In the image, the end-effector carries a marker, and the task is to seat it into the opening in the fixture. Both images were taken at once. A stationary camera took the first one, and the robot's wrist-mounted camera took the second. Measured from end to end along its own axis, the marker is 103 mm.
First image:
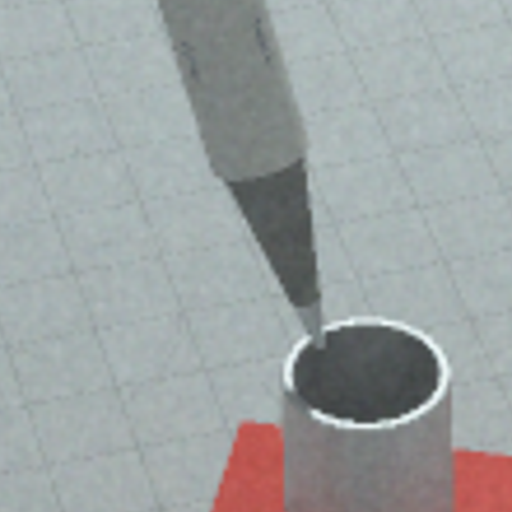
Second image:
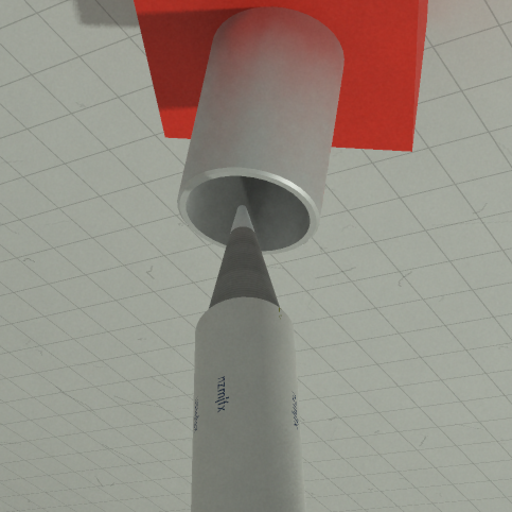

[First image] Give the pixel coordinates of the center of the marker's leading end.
(320, 347)

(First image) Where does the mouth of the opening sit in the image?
(366, 372)

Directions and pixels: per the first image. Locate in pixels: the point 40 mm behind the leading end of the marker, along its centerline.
(223, 39)

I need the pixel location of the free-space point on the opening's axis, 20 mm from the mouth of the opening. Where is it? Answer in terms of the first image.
(364, 240)

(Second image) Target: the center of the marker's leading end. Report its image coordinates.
(242, 208)

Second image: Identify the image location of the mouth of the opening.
(247, 215)

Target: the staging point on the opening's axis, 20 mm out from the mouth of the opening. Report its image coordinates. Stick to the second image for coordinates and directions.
(223, 340)

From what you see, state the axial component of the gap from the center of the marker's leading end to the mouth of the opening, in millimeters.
2.8 mm

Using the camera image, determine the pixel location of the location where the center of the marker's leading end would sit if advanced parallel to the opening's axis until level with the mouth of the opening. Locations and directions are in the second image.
(245, 191)

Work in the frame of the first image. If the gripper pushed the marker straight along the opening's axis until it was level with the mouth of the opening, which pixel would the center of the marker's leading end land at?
(321, 365)

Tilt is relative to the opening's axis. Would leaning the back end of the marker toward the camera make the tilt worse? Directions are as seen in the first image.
No

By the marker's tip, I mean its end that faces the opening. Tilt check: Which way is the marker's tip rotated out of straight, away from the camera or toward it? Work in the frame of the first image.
The tip is rotated 15° toward the camera.

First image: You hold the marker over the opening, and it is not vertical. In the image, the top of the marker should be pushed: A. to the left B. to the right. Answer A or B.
B

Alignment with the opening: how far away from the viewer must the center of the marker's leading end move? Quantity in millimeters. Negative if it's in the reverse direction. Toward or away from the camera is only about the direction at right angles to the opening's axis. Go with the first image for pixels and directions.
-1.4

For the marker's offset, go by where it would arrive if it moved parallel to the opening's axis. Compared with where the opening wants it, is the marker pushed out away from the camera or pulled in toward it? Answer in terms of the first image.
Pushed out
